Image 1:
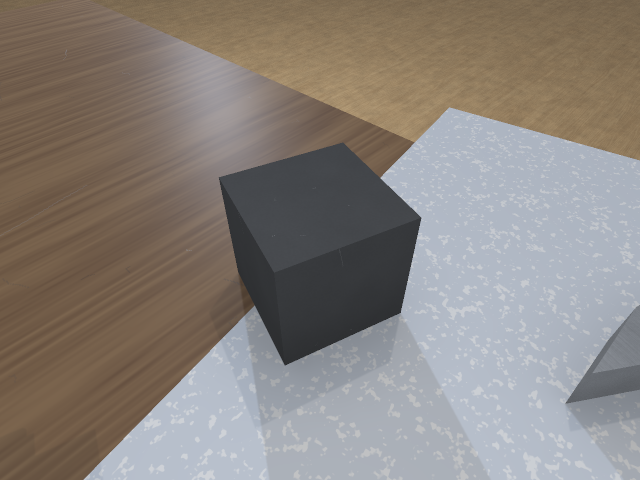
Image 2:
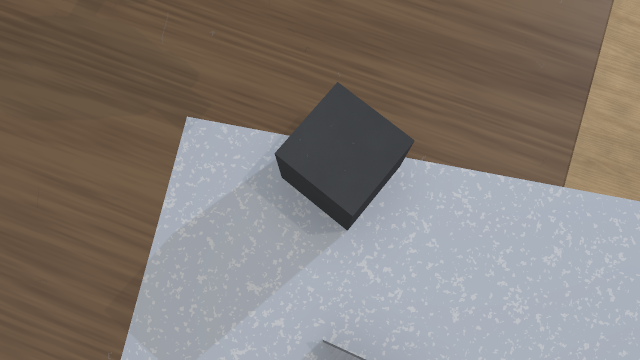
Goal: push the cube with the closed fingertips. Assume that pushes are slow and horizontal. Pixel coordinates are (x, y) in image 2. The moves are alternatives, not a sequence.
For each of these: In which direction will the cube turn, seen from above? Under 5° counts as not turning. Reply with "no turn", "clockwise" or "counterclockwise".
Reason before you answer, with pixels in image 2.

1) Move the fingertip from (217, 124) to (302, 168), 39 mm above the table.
Center of mass: (342, 160)
Looking along the push, its line passes 19 mm right of the center of mass.
Pushing on the right turns it counterclockwise.
Answer: counterclockwise

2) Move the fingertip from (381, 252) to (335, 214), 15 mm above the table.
Center of mass: (342, 160)
Looking along the push, its line passes 29 mm left of the center of mass.
Pushing on the left turns it clockwise.
Answer: clockwise

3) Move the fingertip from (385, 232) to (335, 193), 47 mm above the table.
Center of mass: (342, 160)
Looking along the push, its line passes 23 mm left of the center of mass.
Pushing on the left turns it clockwise.
Answer: clockwise
